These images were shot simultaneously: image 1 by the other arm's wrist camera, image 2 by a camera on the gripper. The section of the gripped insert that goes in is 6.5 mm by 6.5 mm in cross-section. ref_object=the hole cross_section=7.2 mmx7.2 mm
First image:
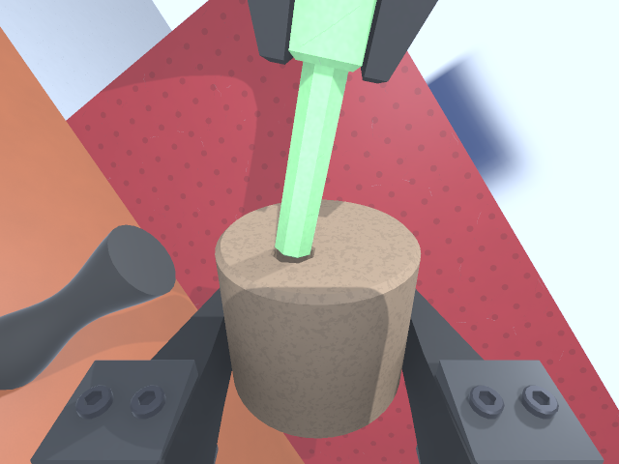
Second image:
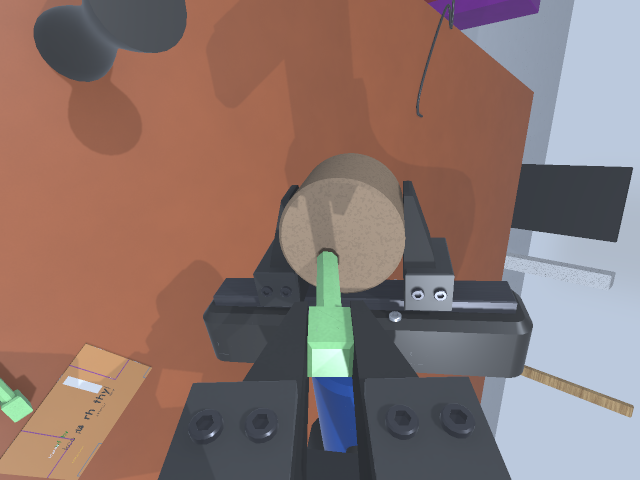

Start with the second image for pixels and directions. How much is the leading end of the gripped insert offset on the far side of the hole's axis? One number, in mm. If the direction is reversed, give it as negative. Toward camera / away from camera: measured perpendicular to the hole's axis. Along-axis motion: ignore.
0.1
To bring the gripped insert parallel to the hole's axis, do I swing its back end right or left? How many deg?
Left, 9.8°
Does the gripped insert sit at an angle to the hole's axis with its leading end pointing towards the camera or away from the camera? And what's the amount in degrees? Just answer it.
Away, 3.2°
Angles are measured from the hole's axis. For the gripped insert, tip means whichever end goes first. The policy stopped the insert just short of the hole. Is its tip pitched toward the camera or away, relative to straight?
Its tip is pitched away from the camera.
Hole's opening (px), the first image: (293, 251)
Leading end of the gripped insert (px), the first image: (293, 248)
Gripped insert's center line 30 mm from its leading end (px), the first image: (324, 76)
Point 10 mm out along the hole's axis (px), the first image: (292, 201)
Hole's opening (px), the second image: (327, 258)
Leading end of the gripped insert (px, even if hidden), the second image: (327, 260)
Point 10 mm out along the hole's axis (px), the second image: (322, 274)
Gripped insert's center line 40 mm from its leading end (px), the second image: (329, 343)
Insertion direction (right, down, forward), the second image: [0.16, -0.44, 0.89]
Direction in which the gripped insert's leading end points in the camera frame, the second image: [-0.02, -0.44, 0.90]
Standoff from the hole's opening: 0.6 mm
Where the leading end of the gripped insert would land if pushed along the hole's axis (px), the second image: (327, 259)
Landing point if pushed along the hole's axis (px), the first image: (293, 251)
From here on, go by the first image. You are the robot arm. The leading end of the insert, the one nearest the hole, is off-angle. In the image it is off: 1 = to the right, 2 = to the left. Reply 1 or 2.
2
